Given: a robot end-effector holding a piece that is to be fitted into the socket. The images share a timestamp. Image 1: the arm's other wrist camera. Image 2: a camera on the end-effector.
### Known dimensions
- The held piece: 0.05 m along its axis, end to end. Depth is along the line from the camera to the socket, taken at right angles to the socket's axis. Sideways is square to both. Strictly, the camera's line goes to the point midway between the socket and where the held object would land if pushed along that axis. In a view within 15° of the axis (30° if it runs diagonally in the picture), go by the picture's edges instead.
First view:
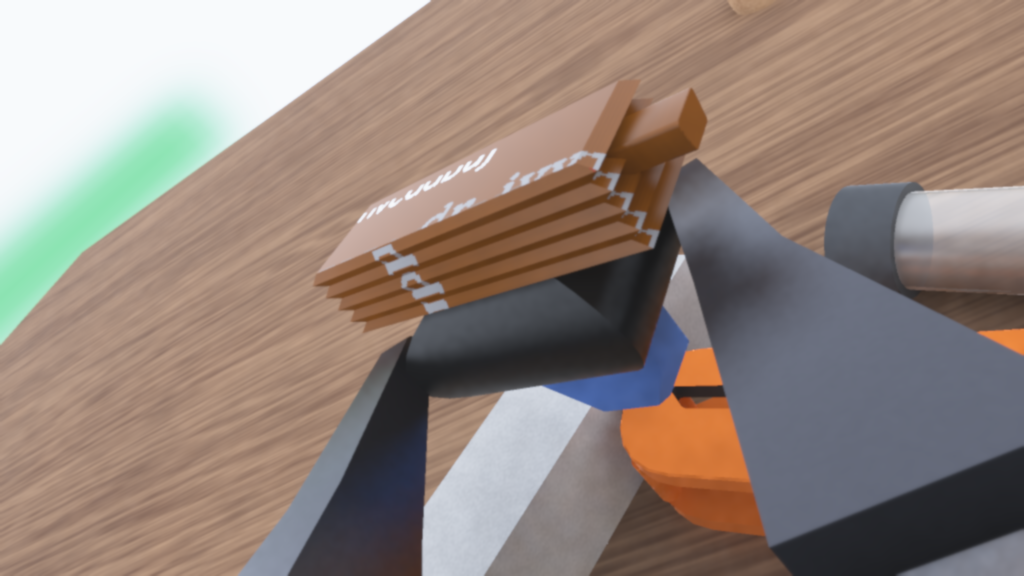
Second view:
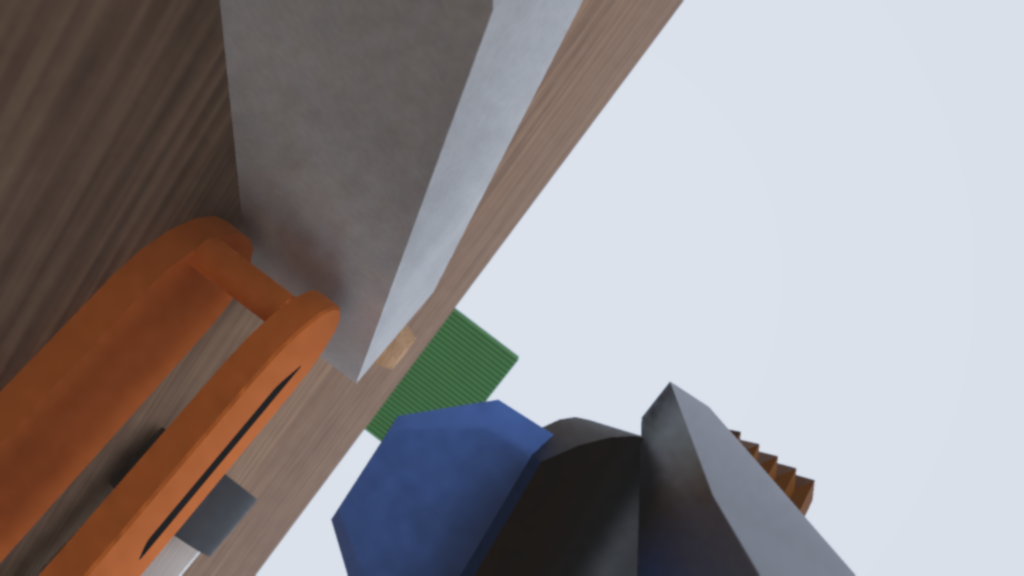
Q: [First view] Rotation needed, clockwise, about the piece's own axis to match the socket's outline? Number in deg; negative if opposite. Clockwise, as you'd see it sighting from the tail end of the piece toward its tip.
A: 3.2

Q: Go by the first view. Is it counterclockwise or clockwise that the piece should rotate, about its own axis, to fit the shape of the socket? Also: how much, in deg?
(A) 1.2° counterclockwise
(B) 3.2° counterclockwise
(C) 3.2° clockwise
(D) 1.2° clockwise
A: C

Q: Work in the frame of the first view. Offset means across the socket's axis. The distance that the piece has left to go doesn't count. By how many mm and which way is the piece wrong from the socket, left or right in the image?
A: 18 mm left

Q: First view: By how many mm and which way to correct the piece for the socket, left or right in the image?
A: 18 mm right

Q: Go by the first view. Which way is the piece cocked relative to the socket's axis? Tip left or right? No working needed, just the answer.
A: right

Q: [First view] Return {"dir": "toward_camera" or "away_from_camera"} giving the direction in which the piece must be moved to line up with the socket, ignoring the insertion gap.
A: {"dir": "away_from_camera"}

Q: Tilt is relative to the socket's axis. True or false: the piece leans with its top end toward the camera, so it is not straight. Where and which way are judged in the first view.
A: False

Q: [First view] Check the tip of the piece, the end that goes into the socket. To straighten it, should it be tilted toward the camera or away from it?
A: Away from it

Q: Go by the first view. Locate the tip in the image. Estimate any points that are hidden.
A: [631, 403]

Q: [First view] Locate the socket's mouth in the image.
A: [748, 396]

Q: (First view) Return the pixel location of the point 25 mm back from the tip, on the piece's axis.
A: [550, 308]

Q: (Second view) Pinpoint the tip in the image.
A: [364, 468]

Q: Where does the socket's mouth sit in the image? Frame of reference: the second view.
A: [219, 459]

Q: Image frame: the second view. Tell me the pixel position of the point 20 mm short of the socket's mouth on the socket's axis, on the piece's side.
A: [331, 544]

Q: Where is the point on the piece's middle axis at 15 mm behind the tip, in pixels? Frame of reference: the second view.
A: [462, 528]

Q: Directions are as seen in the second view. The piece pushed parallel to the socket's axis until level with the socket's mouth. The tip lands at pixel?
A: [257, 386]

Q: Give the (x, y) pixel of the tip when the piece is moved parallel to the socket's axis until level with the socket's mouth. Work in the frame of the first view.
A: [674, 455]

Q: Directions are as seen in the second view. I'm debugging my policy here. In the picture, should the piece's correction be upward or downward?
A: Downward

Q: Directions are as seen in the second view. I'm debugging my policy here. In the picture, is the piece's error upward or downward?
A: Upward
